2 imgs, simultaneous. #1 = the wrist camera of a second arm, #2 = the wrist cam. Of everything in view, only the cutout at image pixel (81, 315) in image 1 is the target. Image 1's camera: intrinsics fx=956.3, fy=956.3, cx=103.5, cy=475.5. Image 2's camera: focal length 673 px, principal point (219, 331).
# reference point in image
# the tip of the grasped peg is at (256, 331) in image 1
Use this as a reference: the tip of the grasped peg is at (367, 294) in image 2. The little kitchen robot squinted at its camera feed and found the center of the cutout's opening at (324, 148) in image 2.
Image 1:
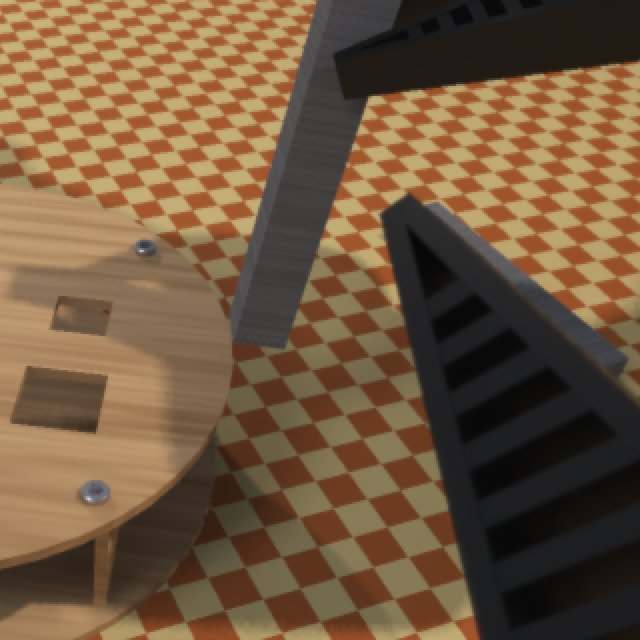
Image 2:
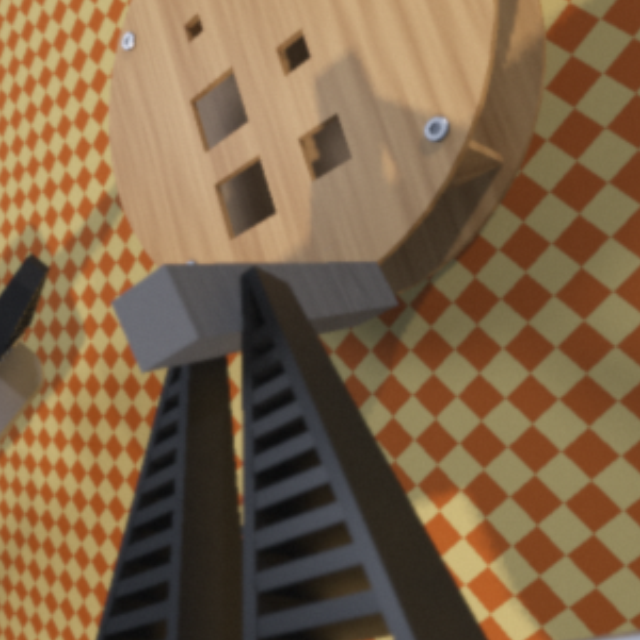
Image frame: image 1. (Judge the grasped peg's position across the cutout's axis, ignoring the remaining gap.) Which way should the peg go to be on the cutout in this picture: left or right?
left
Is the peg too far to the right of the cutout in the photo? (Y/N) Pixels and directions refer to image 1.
Y
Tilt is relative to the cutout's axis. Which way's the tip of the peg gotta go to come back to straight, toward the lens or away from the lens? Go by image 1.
Away
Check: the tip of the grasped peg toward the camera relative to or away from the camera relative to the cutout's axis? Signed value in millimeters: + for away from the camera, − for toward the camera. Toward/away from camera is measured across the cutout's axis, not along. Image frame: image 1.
-3
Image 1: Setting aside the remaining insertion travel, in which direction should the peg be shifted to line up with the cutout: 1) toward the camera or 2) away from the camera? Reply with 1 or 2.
2
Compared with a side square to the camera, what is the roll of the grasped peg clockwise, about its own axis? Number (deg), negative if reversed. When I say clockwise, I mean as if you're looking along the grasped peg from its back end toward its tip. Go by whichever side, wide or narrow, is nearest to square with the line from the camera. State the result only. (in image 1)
-14.9
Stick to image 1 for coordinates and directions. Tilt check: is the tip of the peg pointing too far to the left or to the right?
left
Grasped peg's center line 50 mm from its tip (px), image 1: (315, 139)
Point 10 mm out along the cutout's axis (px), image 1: (81, 283)
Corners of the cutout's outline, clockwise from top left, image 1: (58, 295), (113, 301), (105, 336), (48, 329)
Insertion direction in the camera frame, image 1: [-0.02, 0.67, 0.74]
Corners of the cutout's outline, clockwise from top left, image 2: (297, 138), (337, 112), (352, 158), (311, 182)
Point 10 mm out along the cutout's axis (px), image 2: (304, 141)
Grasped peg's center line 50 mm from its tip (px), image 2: (278, 304)
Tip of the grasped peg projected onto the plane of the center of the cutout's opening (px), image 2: (369, 294)
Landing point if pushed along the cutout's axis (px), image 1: (255, 336)
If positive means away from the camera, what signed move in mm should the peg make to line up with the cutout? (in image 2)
+25 mm
